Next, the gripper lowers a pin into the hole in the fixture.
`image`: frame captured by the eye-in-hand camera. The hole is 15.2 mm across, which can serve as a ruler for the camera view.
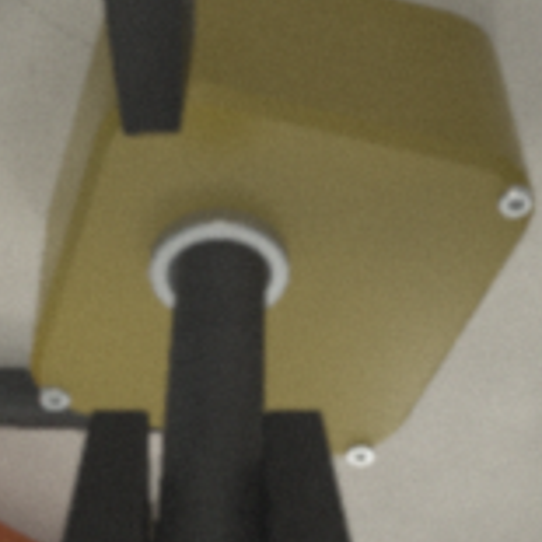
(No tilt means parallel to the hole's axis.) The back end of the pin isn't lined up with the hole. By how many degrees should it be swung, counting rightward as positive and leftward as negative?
+3°
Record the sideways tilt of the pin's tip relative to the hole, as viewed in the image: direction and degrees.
Right, 3°
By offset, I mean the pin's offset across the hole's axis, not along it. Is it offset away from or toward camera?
Toward
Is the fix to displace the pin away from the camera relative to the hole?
Yes
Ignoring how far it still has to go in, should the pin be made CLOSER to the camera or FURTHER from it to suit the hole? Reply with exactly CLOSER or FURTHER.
FURTHER
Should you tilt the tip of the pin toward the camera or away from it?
away
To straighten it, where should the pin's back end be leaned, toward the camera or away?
It should be leaned toward the camera.
